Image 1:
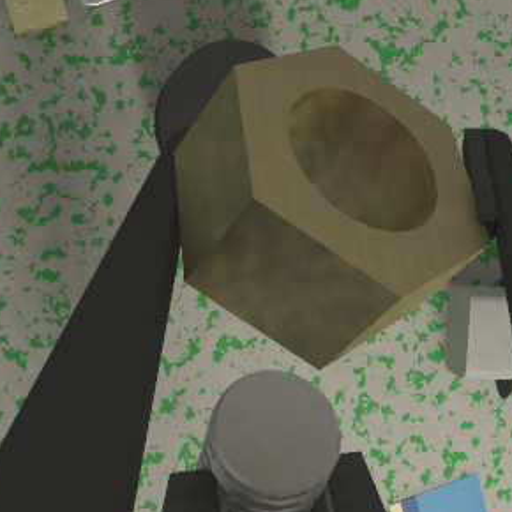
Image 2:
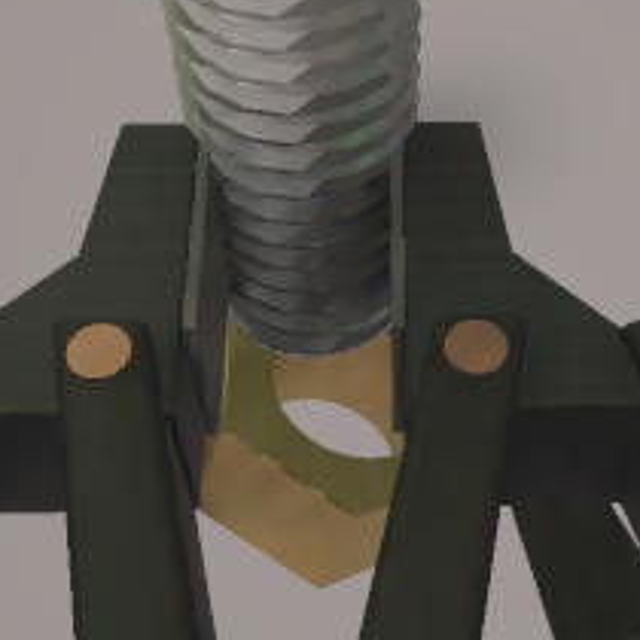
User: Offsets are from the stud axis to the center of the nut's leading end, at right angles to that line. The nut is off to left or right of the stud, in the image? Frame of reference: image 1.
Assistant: Left

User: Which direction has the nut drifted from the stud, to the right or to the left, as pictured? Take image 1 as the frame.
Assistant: It has drifted to the left.

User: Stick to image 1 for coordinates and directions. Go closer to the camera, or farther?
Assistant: Closer.

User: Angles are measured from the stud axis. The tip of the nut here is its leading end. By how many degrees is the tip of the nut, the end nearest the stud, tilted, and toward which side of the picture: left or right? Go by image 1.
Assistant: 18° to the left

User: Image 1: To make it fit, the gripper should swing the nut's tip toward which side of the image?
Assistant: Right

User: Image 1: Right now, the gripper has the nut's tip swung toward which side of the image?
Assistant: Left
